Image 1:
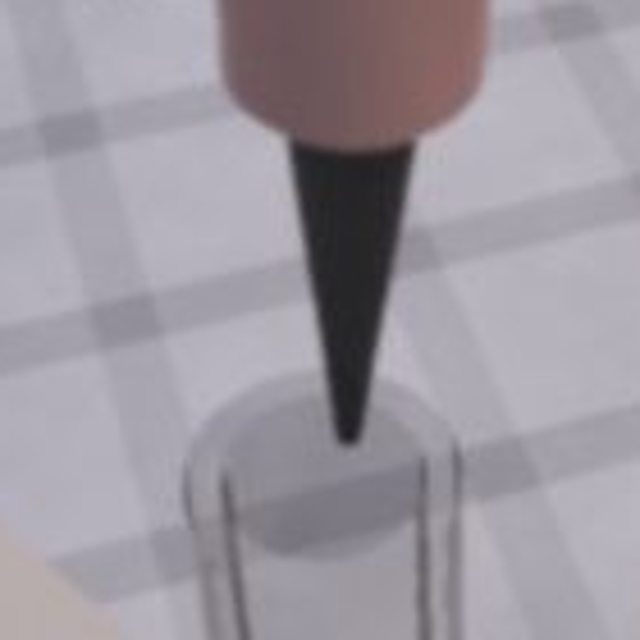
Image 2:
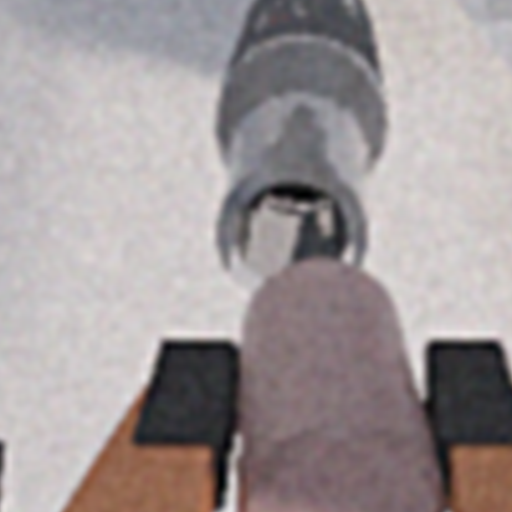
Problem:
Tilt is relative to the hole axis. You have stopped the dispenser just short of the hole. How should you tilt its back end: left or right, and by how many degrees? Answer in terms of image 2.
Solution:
Left, 3°
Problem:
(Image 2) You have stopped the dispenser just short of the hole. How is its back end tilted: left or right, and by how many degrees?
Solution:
Right, 3°
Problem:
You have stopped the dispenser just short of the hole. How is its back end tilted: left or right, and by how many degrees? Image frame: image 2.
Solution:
Right, 3°
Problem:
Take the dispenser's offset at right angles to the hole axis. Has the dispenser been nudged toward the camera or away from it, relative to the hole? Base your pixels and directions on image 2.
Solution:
Toward it
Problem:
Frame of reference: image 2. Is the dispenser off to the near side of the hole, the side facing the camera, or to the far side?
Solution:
near
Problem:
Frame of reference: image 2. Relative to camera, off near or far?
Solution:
Near
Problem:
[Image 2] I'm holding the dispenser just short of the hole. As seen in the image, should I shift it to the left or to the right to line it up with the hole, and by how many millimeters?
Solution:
To the left, 2 mm
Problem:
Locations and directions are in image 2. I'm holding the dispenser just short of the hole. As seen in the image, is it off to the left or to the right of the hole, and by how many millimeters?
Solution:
To the right, 2 mm
